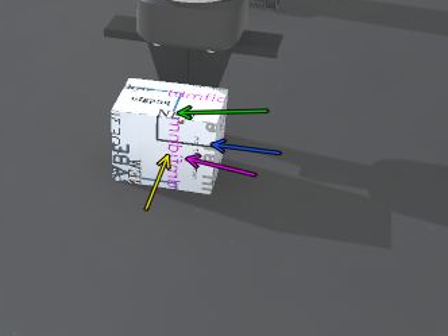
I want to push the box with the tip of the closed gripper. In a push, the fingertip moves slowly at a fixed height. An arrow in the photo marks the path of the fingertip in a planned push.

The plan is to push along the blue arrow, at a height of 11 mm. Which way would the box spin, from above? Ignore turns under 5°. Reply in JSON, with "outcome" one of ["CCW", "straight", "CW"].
{"outcome": "CCW"}

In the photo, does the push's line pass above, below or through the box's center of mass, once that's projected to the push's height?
Above it

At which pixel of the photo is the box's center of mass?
(169, 135)

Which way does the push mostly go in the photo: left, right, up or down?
left
